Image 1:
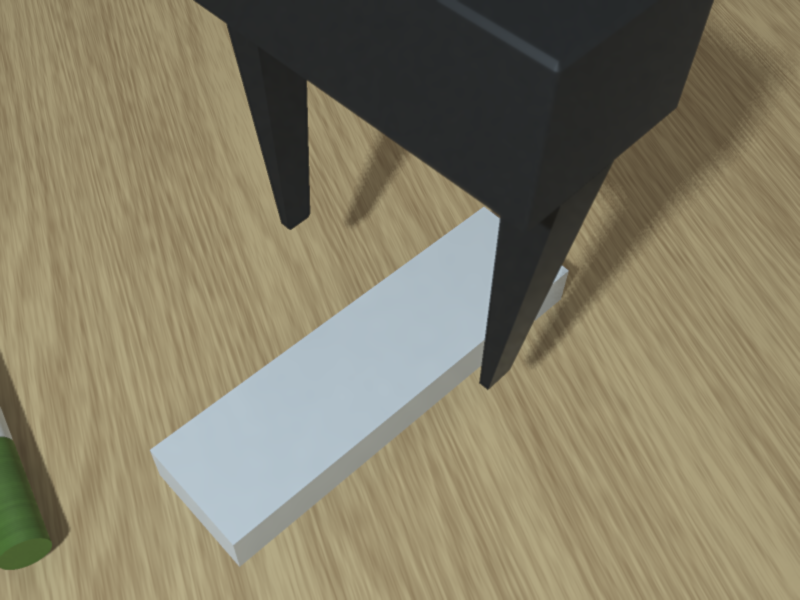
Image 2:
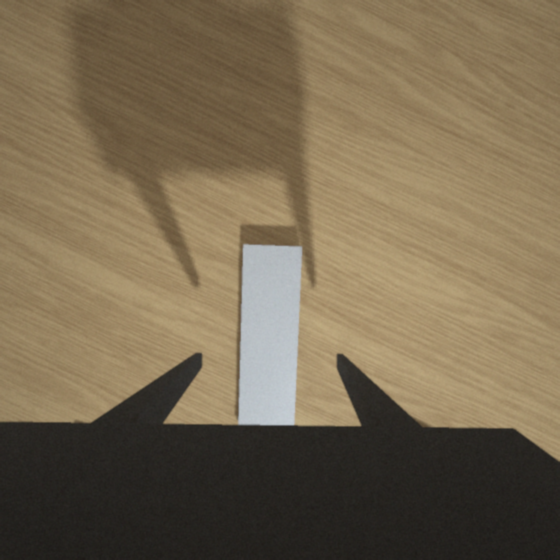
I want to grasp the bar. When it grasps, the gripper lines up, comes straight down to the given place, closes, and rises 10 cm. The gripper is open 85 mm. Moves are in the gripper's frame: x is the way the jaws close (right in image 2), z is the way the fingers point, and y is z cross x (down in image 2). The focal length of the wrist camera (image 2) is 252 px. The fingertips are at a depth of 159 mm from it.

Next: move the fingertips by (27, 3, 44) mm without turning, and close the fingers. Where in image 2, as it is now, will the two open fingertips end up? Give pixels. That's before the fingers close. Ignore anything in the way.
(252, 342) and (358, 342)

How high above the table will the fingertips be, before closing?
5 mm

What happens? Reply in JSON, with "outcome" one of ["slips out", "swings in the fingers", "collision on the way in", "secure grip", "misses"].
{"outcome": "collision on the way in"}

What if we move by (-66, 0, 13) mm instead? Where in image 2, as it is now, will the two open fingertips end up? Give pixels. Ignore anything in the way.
(113, 351) and (235, 352)

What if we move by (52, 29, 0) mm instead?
(284, 403) and (418, 405)

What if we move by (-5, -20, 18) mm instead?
(202, 321) and (324, 322)

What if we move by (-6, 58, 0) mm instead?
(196, 446) and (326, 448)

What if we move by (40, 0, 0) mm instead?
(264, 359) and (400, 361)

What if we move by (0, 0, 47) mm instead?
(221, 337) and (324, 337)

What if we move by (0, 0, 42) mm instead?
(219, 338) and (325, 339)
